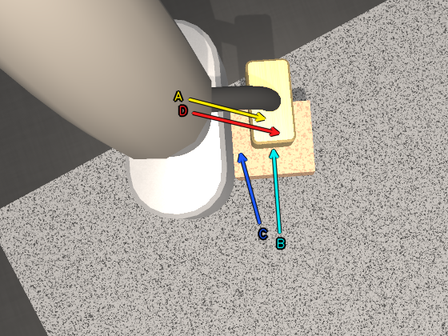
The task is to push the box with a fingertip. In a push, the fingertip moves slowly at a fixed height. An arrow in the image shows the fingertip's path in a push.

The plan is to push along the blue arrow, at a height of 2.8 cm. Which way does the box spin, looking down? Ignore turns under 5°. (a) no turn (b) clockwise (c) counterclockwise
b
